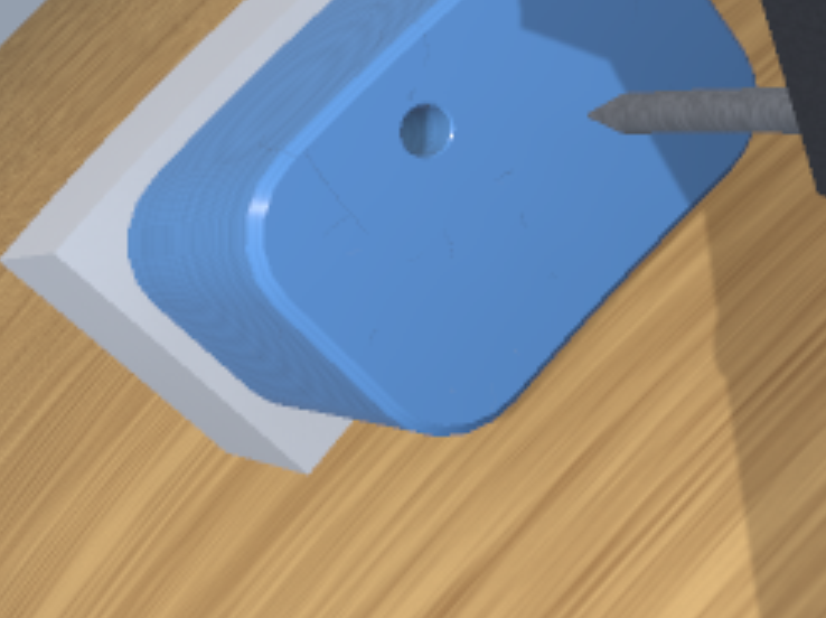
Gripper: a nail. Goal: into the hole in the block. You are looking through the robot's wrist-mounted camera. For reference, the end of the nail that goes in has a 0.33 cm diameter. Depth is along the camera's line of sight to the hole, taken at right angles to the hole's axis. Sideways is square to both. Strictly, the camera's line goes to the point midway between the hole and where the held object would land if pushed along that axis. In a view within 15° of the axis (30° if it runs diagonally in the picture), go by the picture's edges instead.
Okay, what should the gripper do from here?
It's lined up and straight, so guide it straight in.
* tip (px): (590, 115)
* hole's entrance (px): (427, 130)
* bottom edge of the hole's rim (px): (428, 156)
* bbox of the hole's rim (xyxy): [402, 104, 451, 156]
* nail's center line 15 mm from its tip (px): (709, 111)
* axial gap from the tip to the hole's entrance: 26.8 mm
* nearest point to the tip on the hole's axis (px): (590, 114)
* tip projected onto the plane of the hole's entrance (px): (427, 130)
